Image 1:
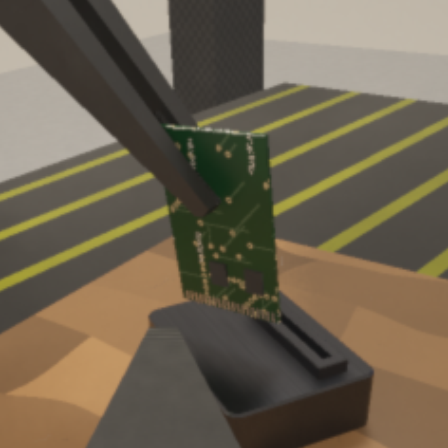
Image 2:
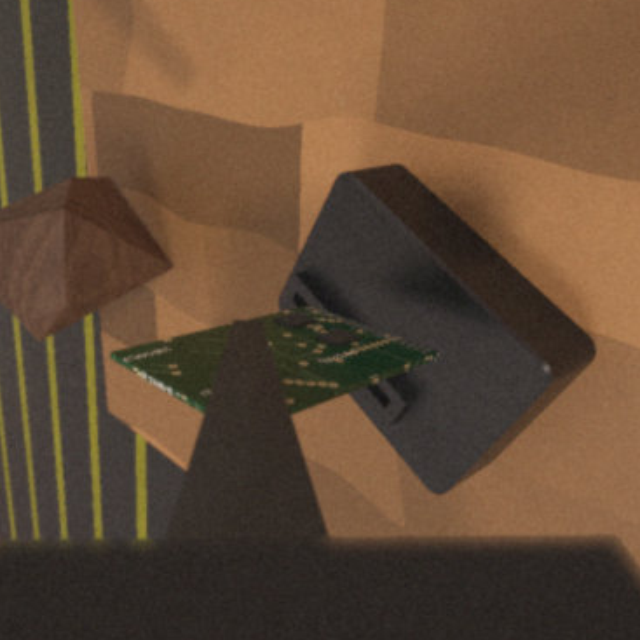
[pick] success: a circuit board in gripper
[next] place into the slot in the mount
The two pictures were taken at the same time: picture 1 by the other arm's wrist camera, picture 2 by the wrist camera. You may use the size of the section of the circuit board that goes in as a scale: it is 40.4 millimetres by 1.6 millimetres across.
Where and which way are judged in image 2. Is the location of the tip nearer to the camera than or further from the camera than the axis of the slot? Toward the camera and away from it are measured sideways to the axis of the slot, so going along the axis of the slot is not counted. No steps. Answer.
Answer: nearer
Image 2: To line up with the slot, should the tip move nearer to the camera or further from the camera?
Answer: further
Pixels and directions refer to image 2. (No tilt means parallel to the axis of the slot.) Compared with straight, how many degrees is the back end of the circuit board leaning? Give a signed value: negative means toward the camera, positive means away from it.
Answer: -5°
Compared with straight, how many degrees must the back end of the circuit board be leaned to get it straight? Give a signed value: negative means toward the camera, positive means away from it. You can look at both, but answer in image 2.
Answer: +5°
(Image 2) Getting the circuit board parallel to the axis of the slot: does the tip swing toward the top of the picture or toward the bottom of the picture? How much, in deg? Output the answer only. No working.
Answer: 3° up
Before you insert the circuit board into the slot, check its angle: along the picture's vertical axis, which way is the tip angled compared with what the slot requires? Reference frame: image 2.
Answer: Down
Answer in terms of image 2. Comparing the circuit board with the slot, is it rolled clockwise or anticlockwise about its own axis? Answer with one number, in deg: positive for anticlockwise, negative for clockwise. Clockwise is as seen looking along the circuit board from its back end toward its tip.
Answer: 29
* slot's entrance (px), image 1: [294, 328]
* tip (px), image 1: [230, 309]
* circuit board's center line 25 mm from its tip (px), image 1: [221, 243]
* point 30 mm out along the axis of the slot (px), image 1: [298, 249]
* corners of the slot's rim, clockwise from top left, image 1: [261, 304], [270, 301], [332, 356], [322, 359]
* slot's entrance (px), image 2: [338, 347]
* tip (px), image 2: [369, 329]
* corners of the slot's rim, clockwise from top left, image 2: [296, 291], [391, 400], [384, 409], [292, 300]
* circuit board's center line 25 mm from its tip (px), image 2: [300, 350]
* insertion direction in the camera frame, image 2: [0.76, -0.23, 0.61]
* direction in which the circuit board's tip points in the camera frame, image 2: [0.72, -0.16, 0.67]
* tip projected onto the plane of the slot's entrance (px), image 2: [392, 321]
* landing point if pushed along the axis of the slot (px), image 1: [230, 331]
